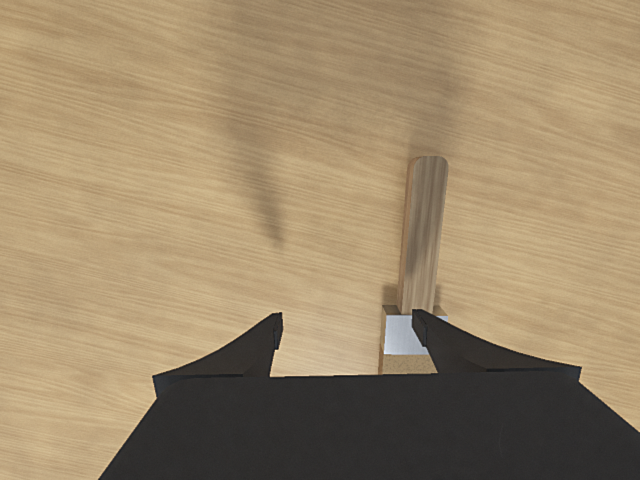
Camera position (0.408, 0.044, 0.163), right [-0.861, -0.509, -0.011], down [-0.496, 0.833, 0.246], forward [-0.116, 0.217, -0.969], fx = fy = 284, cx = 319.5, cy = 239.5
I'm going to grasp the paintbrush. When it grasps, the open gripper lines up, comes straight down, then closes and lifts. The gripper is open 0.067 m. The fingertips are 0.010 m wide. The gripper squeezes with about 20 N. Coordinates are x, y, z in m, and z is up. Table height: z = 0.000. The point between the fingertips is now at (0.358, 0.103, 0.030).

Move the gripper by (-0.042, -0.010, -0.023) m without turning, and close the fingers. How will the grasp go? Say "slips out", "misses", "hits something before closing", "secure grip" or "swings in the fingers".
secure grip

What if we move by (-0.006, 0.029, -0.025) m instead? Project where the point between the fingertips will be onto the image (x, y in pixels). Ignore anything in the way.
(327, 338)

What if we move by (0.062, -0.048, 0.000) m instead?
(286, 176)

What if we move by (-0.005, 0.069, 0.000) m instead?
(291, 415)

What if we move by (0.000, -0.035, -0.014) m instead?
(378, 256)
